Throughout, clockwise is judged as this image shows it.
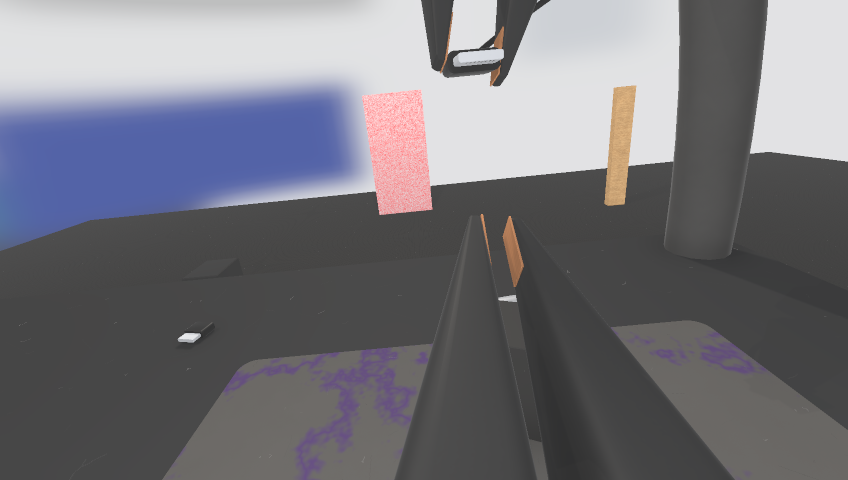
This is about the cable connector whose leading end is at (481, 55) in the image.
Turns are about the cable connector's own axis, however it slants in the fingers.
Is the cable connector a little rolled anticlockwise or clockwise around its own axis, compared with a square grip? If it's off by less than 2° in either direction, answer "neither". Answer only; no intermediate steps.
Anticlockwise
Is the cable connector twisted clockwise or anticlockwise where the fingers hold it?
Anticlockwise
